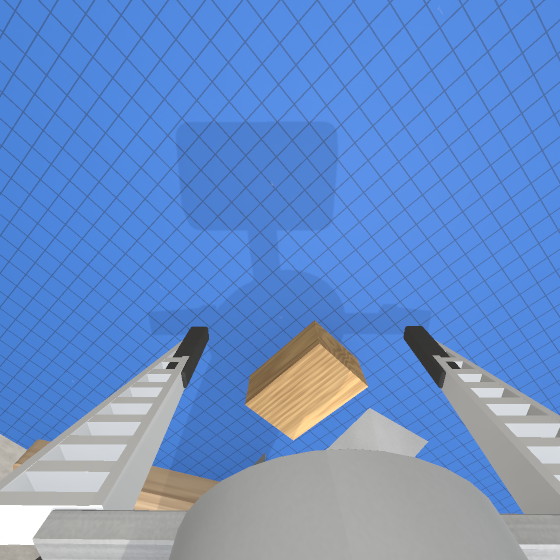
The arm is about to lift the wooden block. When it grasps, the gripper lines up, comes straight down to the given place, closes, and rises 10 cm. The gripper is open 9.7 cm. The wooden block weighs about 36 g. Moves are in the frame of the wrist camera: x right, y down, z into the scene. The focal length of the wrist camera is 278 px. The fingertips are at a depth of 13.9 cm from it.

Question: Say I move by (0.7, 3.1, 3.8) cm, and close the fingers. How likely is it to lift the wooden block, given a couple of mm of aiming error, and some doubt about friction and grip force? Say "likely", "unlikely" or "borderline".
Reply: likely

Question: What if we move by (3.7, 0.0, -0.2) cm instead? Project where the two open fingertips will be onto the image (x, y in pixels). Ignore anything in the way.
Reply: (282, 333) and (481, 333)
